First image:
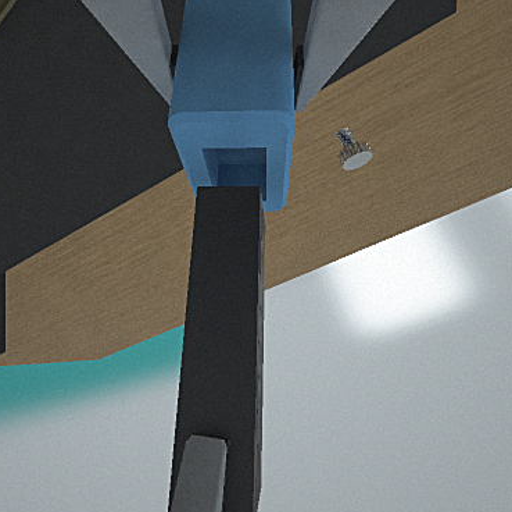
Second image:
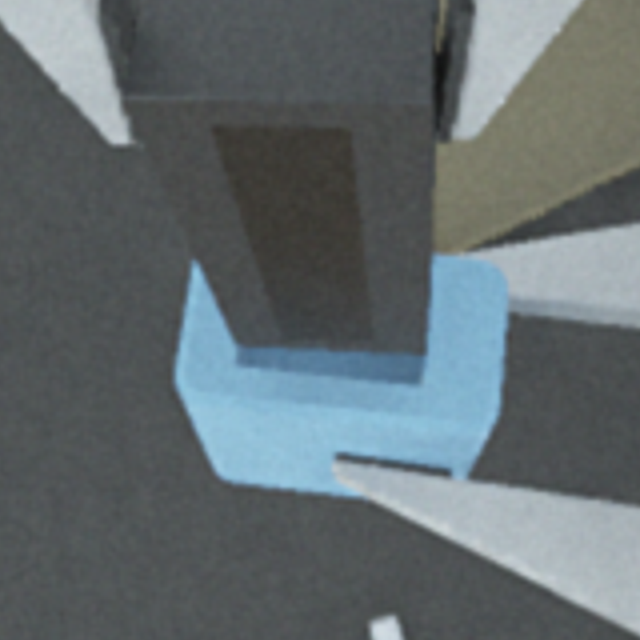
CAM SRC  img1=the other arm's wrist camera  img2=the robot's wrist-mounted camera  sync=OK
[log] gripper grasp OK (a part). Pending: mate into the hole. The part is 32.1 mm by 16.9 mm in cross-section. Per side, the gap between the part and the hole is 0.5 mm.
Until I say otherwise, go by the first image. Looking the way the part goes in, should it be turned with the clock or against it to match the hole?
With it

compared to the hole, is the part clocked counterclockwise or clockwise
counterclockwise

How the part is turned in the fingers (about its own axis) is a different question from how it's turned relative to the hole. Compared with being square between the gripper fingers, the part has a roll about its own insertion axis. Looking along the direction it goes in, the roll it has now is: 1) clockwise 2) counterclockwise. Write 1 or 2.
1

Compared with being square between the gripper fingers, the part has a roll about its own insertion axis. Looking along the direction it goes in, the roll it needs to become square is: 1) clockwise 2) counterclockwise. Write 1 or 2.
2

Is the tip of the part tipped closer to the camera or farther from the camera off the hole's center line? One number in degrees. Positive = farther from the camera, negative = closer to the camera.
-4
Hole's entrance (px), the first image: x=237, y=177
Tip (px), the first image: x=235, y=207
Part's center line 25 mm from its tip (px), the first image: x=231, y=291
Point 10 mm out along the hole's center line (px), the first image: x=236, y=206
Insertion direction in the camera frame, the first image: [0.05, -0.90, 0.44]
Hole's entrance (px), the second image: x=334, y=328
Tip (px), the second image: x=334, y=304
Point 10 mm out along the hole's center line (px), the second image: x=333, y=307
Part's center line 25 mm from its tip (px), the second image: x=321, y=237
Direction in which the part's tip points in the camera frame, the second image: [0.12, 0.31, 0.94]
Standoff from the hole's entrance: 10.4 mm
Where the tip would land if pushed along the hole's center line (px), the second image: x=334, y=326
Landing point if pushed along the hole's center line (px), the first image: x=236, y=177

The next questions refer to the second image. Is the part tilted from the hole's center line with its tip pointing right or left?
Right
